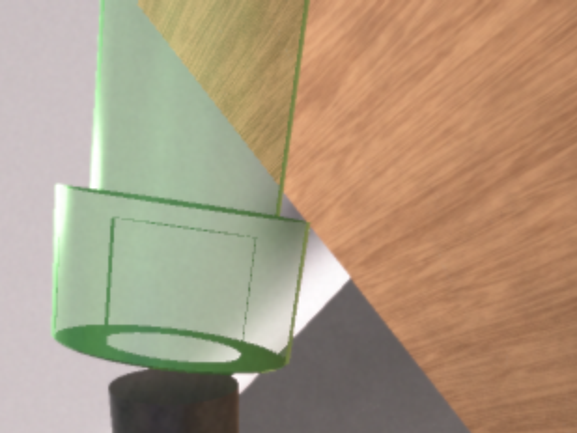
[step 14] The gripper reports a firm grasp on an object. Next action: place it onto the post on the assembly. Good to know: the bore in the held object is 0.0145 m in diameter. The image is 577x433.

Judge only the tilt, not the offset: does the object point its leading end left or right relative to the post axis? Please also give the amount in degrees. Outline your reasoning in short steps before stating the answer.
Leading end at (173, 346)
30 mm back along its center line: (204, 24)
If it were straight, that would be at (159, 14)
The difference has a component of 45.2 px right
At about 11.13 px/mm, that's 45.2 / 11.13 = 4.1 mm
Its back end leans asin(4.1 / 30) = 8° that way, so its leading end points left
Final answer: Left, 8°
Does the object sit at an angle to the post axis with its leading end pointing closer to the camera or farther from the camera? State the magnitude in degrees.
Closer, 3°
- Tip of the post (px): (174, 384)
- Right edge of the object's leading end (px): (287, 359)
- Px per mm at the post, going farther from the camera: 2.7
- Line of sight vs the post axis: 73°
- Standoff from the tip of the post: 4.2 mm
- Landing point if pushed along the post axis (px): (175, 384)
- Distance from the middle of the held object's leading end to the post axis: 0.1 mm
